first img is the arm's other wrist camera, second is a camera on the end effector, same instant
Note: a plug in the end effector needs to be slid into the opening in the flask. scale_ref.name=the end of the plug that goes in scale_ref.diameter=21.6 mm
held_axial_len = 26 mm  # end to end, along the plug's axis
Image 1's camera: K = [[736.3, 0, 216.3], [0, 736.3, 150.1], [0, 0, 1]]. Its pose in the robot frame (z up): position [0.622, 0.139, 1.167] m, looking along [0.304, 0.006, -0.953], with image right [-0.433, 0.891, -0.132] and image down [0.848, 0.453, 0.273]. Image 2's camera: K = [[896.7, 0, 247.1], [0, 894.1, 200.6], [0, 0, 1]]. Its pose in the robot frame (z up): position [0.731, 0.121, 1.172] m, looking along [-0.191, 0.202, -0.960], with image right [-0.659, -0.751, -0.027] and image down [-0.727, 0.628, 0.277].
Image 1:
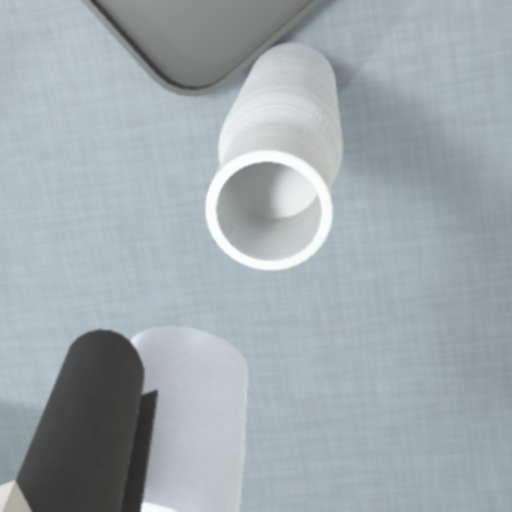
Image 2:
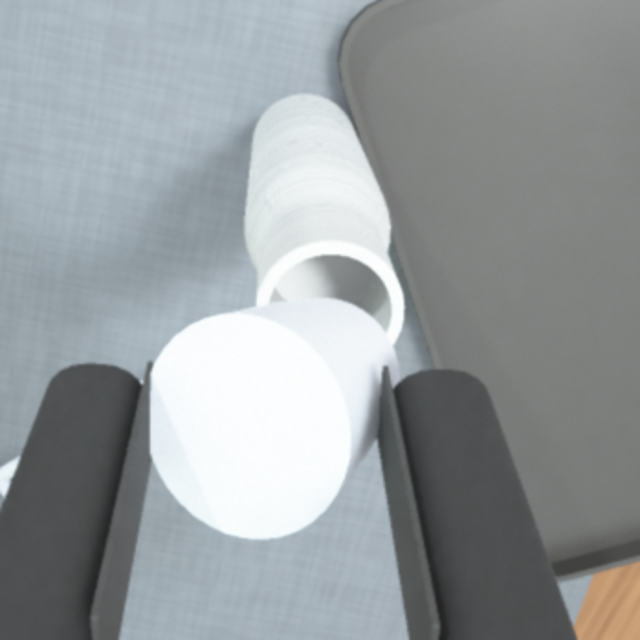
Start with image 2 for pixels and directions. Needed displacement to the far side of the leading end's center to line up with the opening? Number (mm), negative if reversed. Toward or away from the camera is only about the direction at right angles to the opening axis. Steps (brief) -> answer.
Image 2: leading end at (326, 371), opening at (329, 312)
Image 1: leading end at (187, 362), opening at (268, 212)
Let g be the gap along the axis, d the offset away from image 2's camera, and s the offset to the right in image 2
s ≈ -1.7 mm
In image 2 it looks 7.4 mm out along the axis: 0.4 g + 0.92 d + 0.01 s = 7.4
In image 1 it looks 25.2 mm out along the axis: 0.36 g - 0.6 d - 0.71 s = 25.2
Solving: g = 46.4 mm, d = -12.1 mm
Final answer: 12.1
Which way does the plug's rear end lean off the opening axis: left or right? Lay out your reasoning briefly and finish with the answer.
Leading end at (326, 371)
20 mm back along its center line: (265, 411)
If it were straight, that would be at (337, 458)
The difference has a component of 65.0 px left
At about 9.36 px/mm, that's 65.0 / 9.36 = 6.9 mm
Its rear end leans asin(6.9 / 20) = 20° that way, so its leading end points right
Final answer: Left
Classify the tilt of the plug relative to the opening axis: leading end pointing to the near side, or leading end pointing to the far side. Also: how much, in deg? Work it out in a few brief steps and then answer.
Leading end at (326, 371)
20 mm back along its center line: (265, 411)
If it were straight, that would be at (337, 458)
The difference has a component of 45.5 px to the near side
At about 8.32 px/mm, that's 45.5 / 8.32 = 5.5 mm
Its rear end leans asin(5.5 / 20) = 16° that way, so its leading end points to the far side
Final answer: Far side, 16°
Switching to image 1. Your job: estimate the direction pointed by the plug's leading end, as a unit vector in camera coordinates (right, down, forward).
[0.17, -0.67, 0.73]
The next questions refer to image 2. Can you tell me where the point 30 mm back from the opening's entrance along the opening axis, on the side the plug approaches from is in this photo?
(342, 392)
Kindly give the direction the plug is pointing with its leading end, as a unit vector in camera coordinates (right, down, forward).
[0.41, -0.04, 0.91]
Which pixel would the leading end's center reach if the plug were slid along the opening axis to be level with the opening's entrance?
(311, 251)
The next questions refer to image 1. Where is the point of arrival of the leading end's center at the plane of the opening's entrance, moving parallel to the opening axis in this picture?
(224, 244)
